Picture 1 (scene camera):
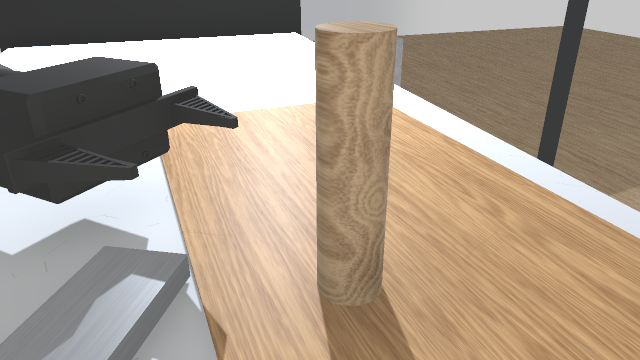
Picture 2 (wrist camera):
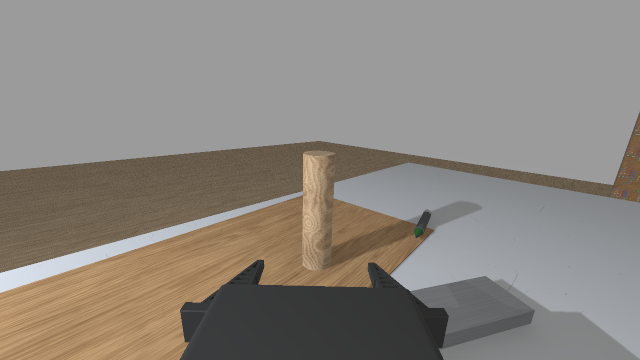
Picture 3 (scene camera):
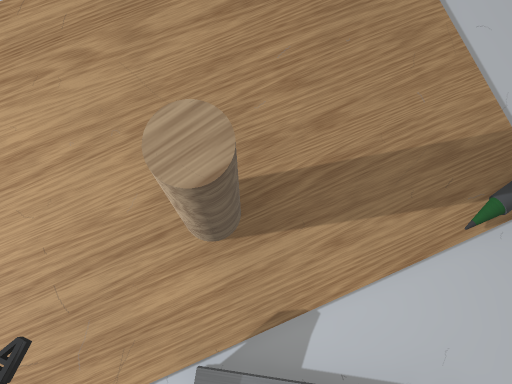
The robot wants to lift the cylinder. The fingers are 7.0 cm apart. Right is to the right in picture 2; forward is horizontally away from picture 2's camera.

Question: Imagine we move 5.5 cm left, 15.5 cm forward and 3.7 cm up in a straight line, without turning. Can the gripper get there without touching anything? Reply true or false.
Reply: false
